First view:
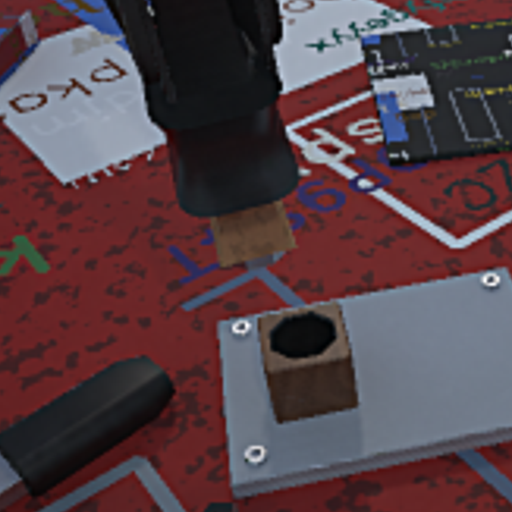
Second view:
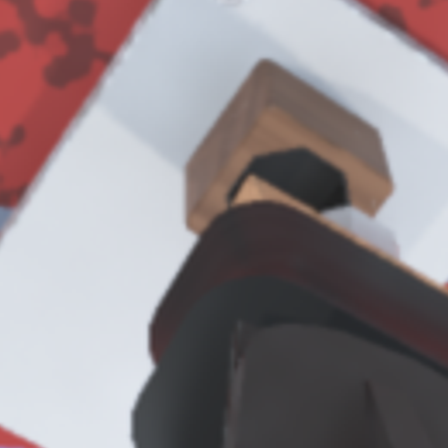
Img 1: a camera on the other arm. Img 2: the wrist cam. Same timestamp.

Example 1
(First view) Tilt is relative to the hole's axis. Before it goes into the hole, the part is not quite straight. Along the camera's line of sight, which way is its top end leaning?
Toward the camera

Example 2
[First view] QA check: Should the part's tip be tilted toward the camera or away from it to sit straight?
The tip should be tilted 6° toward the camera.

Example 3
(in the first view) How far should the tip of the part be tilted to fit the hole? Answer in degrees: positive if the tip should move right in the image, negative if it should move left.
-2°

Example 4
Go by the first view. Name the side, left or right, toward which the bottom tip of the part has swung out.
right
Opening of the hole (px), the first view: (303, 334)
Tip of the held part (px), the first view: (256, 247)
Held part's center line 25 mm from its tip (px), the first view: (227, 141)
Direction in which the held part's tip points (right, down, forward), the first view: [0.09, 0.69, 0.71]
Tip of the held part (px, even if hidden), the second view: (339, 265)
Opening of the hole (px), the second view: (289, 206)
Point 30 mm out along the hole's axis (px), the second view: (308, 336)
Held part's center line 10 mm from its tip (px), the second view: (341, 304)
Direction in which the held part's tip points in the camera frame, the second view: [0.00, -0.48, 0.88]
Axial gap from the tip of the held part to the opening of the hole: 23.6 mm
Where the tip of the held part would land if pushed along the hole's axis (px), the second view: (321, 169)
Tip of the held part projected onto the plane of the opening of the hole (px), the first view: (275, 338)

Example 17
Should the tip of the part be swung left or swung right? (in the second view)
It should be swung left.

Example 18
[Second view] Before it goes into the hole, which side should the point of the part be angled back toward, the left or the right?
It should be angled back toward the left.

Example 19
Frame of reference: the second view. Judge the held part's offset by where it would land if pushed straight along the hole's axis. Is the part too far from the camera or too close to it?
Too close to the camera, by 3.8 mm.
